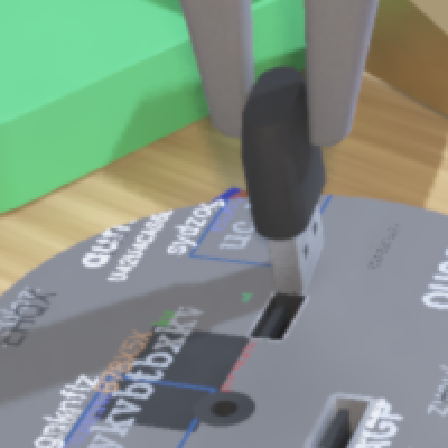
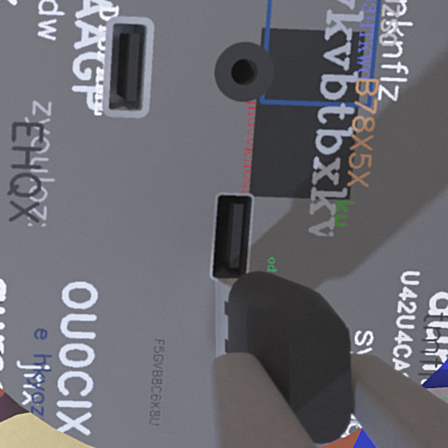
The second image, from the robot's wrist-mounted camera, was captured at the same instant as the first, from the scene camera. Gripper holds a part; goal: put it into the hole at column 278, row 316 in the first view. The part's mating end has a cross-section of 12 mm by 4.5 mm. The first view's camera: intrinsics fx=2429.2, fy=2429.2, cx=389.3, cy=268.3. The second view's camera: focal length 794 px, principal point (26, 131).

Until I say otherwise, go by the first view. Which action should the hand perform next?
Tilt the part's rear end 5 degrees right and 9 degrees away from the camera, pivoting on its tip. Move the part 3.7 mm left and 11.5 mm toward the camera. Then slide it straight in.
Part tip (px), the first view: (300, 267)
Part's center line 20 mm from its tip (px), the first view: (283, 161)
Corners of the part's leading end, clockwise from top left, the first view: (296, 240), (324, 242), (304, 294), (275, 292)
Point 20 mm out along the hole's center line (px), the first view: (270, 196)
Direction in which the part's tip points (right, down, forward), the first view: [0.10, 0.76, 0.65]
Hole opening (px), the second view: (231, 237)
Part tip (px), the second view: (230, 319)
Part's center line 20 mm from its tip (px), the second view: (280, 351)
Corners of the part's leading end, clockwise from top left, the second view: (214, 278), (244, 278), (245, 360), (215, 360)
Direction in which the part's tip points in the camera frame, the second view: [-0.05, 0.04, 1.00]
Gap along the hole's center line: 1.2 mm
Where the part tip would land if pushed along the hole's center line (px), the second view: (228, 316)
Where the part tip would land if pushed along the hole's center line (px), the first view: (300, 274)
